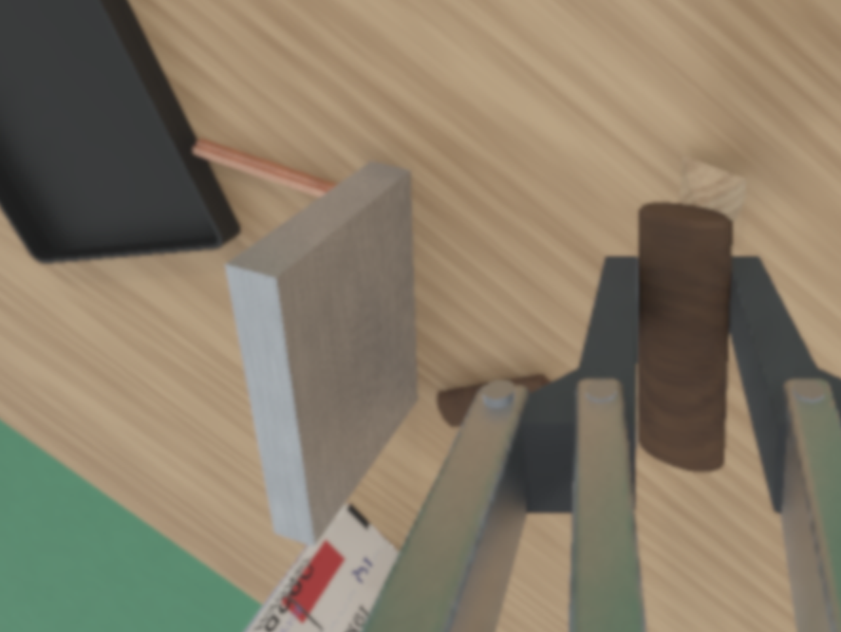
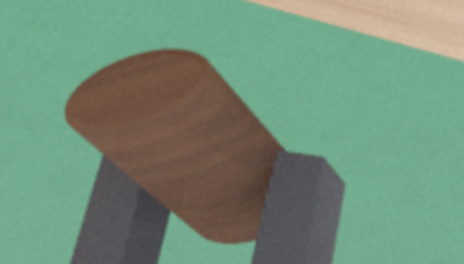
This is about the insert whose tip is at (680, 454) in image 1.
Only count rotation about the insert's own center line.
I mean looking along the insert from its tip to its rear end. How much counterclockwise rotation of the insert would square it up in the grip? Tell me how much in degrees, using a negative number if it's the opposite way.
-26

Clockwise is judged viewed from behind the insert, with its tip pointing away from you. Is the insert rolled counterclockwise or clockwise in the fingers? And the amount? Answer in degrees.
26° clockwise

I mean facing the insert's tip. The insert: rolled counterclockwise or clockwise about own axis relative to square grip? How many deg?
26° counterclockwise

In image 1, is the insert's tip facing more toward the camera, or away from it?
Away
